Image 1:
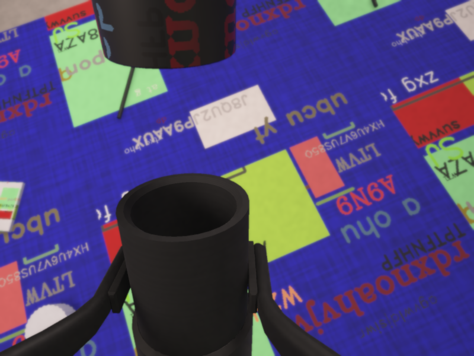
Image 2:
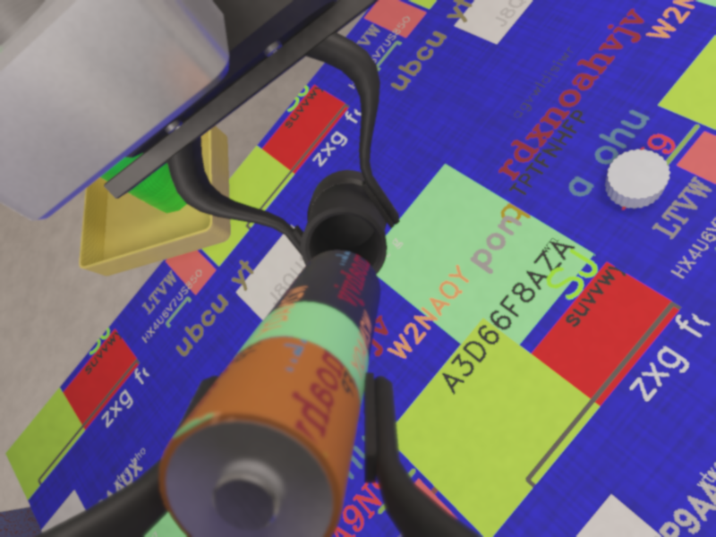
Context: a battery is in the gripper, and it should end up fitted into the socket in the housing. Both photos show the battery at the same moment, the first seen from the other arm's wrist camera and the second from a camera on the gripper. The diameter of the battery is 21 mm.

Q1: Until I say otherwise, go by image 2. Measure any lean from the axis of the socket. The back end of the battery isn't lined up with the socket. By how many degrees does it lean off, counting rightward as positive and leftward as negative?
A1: -6°
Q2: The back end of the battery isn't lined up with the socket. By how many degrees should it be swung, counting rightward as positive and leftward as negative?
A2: +6°
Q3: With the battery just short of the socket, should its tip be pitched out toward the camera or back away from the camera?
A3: Out toward the camera
